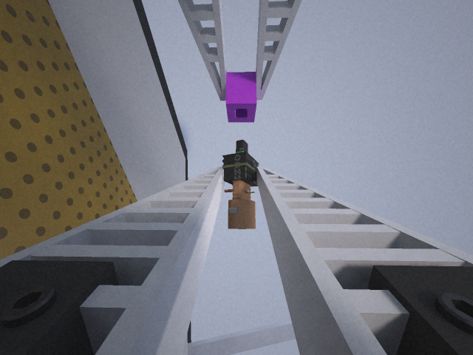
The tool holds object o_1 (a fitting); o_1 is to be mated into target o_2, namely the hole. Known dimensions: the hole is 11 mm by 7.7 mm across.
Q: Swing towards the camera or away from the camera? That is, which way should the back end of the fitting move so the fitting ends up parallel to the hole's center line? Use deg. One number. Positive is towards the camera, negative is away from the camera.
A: -2
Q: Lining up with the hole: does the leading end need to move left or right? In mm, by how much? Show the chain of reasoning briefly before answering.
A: Leading end at [242, 142], hole at [241, 113]
Gap along the axis ≈ 17.6 mm
Pushed straight in, it lands at [242, 120]
Its miss has a component of 0.9 px right
Scale that way ≈ 1.38 px/mm
Offset = 0.9 / 1.38 = 0.7 mm
=> Left, 0.7 mm
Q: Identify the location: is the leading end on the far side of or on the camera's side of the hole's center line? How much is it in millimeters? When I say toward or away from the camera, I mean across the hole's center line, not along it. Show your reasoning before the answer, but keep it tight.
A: Leading end at [242, 142], hole at [241, 113]
Gap along the axis ≈ 17.6 mm
Pushed straight in, it lands at [242, 120]
Its miss has a component of 7.0 px away from the camera
Scale that way ≈ 0.76 px/mm
Offset = 7.0 / 0.76 = 9.2 mm
=> Far side, 9.2 mm
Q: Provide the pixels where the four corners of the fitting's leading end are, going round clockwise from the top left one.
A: [235, 140], [243, 139], [248, 144], [240, 145]
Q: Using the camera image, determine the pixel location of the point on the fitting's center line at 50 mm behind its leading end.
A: [242, 212]
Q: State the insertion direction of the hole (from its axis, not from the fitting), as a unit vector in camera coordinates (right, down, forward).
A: [0.01, -0.97, 0.22]
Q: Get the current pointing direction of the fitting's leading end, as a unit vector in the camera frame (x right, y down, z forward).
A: [0.01, -0.97, 0.25]
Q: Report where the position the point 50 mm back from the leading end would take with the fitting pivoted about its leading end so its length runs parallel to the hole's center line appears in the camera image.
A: [242, 212]
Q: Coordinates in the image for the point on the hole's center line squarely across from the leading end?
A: [241, 137]
